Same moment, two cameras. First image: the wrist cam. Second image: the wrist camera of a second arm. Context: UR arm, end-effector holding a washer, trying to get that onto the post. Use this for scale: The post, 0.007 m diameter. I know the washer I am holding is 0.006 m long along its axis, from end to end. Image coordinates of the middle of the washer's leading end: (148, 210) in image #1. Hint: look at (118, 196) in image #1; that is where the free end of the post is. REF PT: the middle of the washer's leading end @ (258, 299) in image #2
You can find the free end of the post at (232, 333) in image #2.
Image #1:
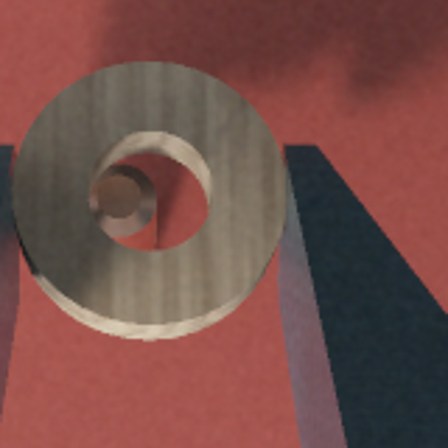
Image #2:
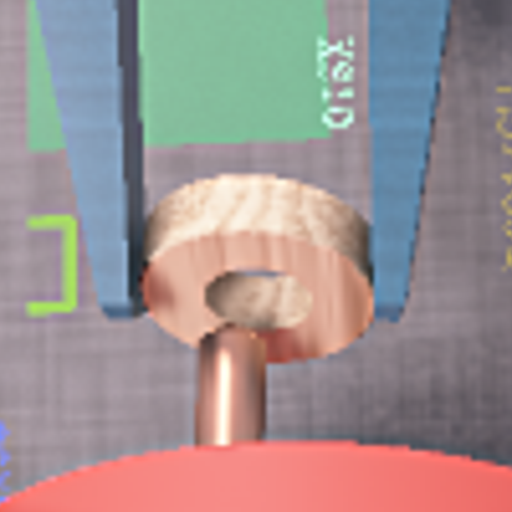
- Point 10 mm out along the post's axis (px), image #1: (117, 171)
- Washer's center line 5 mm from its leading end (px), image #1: (150, 194)
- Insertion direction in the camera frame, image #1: [-0.05, 0.20, 0.98]
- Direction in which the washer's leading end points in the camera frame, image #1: [-0.08, 0.27, 0.96]
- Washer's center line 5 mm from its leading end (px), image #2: (261, 258)
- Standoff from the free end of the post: 3 mm
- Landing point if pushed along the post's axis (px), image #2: (257, 324)
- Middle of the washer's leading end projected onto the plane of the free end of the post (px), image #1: (148, 216)
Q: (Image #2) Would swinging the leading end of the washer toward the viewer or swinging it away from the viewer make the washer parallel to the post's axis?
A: Away
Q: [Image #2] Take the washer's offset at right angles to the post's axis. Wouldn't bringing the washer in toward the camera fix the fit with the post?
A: No
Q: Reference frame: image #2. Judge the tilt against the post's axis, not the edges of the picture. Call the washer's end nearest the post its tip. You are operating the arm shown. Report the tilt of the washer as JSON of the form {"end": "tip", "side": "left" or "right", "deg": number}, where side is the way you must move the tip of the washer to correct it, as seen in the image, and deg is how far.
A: {"end": "tip", "side": "right", "deg": 2}
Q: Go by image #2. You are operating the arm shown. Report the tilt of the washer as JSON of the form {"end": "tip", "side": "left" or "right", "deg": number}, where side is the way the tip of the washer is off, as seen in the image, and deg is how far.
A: {"end": "tip", "side": "left", "deg": 2}
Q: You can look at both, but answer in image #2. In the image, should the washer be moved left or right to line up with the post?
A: Left
